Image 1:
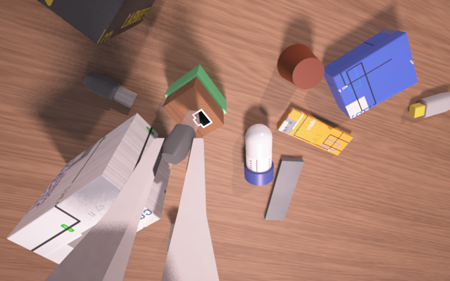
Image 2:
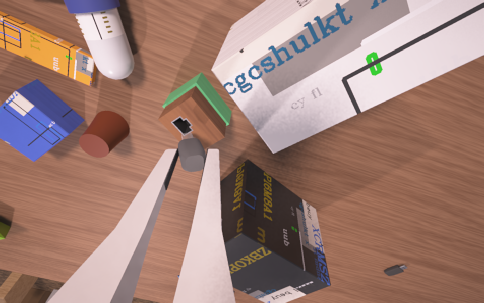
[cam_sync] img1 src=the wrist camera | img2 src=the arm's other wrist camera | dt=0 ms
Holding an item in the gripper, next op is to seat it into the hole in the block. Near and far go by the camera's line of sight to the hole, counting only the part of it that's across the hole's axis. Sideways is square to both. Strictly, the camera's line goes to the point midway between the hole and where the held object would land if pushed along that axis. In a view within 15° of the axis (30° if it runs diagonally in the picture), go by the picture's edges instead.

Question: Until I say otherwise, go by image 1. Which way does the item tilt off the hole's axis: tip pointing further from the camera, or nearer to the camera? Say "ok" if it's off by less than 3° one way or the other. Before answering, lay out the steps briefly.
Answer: Tip at [194, 116]
30 mm back along its center line: [176, 148]
If it were straight, that would be at [189, 141]
The difference has a component of 11.2 px further from the camera
At about 1.31 px/mm, that's 11.2 / 1.31 = 8.5 mm
Its rear end leans asin(8.5 / 30) = 16° that way, so its tip points nearer to the camera
=> nearer
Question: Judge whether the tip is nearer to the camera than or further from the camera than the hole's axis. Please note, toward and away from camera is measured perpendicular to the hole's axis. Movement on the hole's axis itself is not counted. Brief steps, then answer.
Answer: Image 1: tip at [194, 116], hole at [202, 118]
Image 2: tip at [187, 141], hole at [182, 126]
Let g be the gap along the axis, d the offset away from image 1's camera, and s the offset to the right in image 1
s ≈ -5.6 mm
In image 1 it looks -0.3 mm out along the axis: 0.5 g + 0.86 d + 0.03 s = -0.3
In image 2 it looks 8.1 mm out along the axis: 0.53 g - 0.83 d + 0.19 s = 8.1
Solving: g = 8.9 mm, d = -5.3 mm
=> nearer
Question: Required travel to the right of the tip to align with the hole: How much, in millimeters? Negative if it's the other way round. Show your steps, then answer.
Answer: Tip at [194, 116], hole at [202, 118]
Gap along the axis ≈ 8.8 mm
Pushed straight in, it lands at [196, 110]
Its miss has a component of 7.7 px to the left
Scale that way ≈ 1.37 px/mm
Offset = 7.7 / 1.37 = 5.6 mm
=> 5.6
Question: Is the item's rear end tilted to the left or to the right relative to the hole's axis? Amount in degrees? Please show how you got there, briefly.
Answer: Tip at [194, 116]
30 mm back along its center line: [176, 148]
If it were straight, that would be at [189, 141]
The difference has a component of 12.2 px to the left
At about 1.67 px/mm, that's 12.2 / 1.67 = 7.3 mm
Its rear end leans asin(7.3 / 30) = 14° that way, so its tip points to the right
=> 14° left
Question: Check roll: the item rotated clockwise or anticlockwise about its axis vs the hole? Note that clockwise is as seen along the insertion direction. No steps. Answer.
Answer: clockwise
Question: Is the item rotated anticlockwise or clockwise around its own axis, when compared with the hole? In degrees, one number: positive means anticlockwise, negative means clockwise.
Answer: -34
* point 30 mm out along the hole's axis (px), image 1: [198, 141]
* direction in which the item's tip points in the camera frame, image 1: [0.30, -0.71, 0.64]
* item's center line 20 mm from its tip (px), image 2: [190, 151]
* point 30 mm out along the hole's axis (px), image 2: [172, 151]
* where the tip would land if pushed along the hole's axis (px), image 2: [189, 134]
